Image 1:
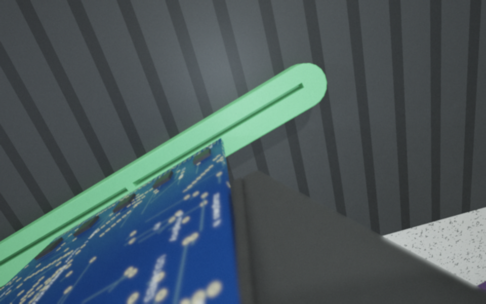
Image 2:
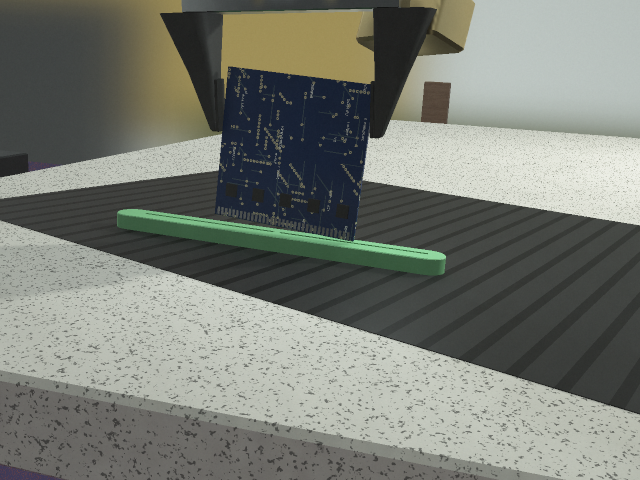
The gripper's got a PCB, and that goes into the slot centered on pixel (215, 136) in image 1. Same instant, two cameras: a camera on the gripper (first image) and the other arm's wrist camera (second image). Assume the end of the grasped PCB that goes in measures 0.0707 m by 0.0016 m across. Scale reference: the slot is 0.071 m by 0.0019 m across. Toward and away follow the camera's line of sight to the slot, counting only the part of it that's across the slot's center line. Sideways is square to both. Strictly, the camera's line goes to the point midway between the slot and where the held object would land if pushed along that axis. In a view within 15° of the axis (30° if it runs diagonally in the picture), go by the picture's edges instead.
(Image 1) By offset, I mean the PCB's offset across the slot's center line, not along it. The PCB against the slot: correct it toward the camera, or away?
toward the camera

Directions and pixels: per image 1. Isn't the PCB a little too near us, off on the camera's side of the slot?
No

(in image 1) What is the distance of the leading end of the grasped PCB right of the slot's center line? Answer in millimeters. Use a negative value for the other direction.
-16

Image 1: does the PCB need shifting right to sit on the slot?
yes

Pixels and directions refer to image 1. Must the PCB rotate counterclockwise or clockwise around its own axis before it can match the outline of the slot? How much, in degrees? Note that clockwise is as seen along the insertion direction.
0 degrees

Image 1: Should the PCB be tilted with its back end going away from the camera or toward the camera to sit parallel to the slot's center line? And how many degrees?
Away, 4 degrees
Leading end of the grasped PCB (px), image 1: [138, 190]
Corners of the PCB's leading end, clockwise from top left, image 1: [59, 235], [217, 139], [219, 143], [62, 238]
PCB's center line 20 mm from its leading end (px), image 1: [116, 218]
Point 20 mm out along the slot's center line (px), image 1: [213, 155]
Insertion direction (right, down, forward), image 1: [-0.08, -0.32, 0.95]
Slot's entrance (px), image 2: [351, 242]
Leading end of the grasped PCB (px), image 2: [282, 227]
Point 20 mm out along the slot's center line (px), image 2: [353, 199]
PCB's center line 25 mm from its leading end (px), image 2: [288, 174]
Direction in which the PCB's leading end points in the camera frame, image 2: [-0.12, 0.97, 0.22]
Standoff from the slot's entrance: 3 mm
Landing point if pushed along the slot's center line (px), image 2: [281, 233]
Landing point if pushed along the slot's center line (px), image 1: [141, 186]

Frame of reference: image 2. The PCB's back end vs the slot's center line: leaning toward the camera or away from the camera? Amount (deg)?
Away, 1 degree

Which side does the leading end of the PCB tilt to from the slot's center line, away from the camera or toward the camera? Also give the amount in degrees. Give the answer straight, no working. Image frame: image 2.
Toward, 1 degree
